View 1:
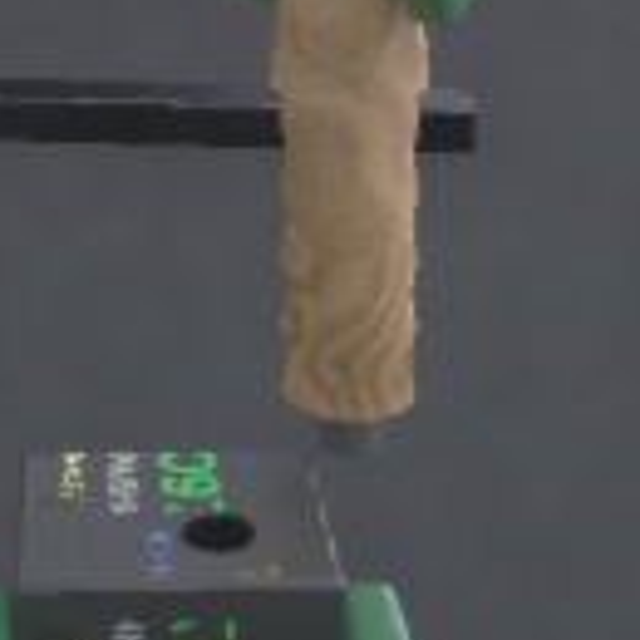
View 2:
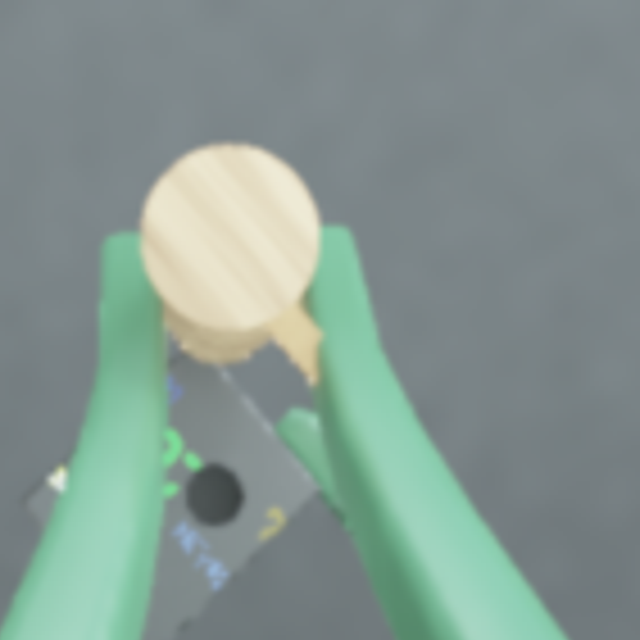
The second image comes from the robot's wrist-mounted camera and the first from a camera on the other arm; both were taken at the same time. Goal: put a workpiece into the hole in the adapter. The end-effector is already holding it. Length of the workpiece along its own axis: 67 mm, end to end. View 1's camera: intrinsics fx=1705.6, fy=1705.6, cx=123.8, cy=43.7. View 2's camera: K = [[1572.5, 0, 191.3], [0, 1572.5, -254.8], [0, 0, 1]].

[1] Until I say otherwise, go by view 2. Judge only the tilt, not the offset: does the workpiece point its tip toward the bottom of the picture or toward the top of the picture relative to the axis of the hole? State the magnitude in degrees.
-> 1° up
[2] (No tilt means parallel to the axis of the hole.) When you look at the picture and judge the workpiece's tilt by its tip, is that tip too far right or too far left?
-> The tip is too far right.
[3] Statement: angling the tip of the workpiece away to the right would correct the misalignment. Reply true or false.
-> false
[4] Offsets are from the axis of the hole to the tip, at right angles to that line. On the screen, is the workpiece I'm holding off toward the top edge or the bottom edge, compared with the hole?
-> top
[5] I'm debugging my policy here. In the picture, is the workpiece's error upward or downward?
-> Upward
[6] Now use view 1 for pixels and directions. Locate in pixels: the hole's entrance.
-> (217, 531)
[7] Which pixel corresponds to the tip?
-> (348, 443)
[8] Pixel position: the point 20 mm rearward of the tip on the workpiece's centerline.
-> (349, 231)
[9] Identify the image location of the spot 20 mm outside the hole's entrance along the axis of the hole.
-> (221, 301)
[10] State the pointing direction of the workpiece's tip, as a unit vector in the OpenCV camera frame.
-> [0.03, 0.97, 0.25]
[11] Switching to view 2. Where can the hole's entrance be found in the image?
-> (214, 495)
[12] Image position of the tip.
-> (219, 312)
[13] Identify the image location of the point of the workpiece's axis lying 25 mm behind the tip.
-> (222, 290)
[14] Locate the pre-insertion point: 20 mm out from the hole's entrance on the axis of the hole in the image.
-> (223, 497)
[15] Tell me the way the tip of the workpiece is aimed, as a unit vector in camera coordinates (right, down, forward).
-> [0.00, 0.41, 0.91]
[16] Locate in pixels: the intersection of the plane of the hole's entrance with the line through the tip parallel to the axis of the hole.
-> (219, 312)
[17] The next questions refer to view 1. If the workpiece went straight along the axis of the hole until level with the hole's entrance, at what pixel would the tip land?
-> (348, 446)
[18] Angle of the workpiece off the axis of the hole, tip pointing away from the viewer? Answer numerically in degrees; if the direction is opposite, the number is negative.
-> -1
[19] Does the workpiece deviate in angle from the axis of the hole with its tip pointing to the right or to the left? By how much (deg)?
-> 2° right
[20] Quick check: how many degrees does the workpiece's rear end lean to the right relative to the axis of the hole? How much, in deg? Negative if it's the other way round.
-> -2
